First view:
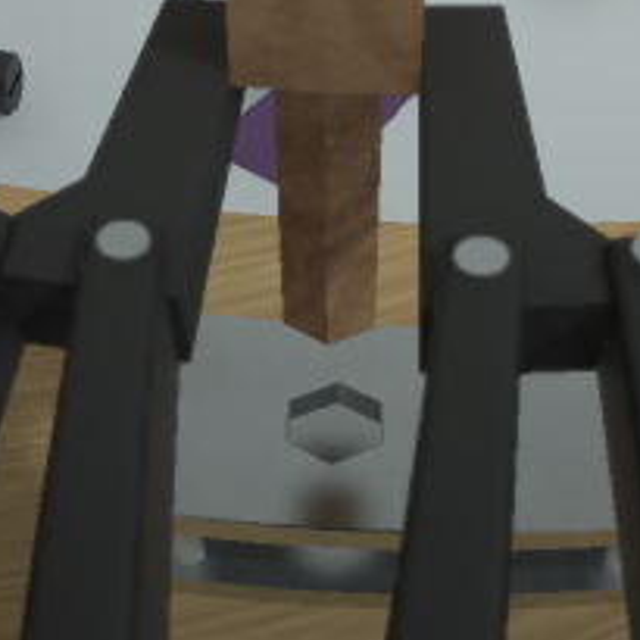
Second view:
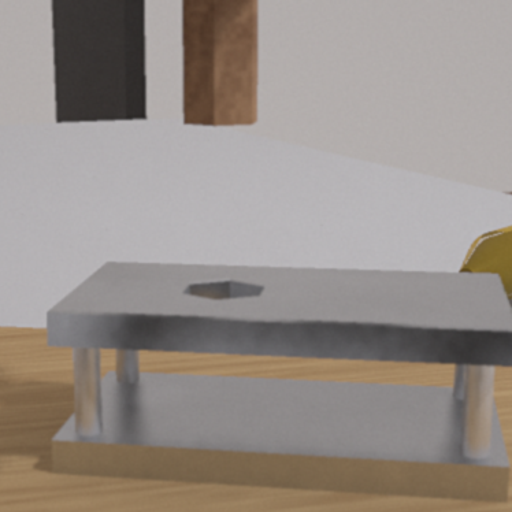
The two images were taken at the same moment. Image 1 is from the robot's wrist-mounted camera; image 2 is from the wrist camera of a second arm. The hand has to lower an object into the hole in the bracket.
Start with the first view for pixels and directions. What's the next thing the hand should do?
It's lined up and straight, so slide it straight in.
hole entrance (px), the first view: [334, 421]
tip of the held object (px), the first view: [330, 307]
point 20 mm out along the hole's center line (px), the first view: [333, 351]
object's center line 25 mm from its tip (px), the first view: [330, 186]
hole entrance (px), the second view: [223, 289]
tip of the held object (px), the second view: [220, 122]
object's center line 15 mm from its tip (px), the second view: [220, 37]
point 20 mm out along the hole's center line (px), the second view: [223, 182]
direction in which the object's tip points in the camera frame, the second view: [0.01, 0.97, 0.26]
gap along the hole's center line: 31 mm
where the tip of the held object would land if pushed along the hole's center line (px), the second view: [220, 289]
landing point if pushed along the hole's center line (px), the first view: [331, 422]

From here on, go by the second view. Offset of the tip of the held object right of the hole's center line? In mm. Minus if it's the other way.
0
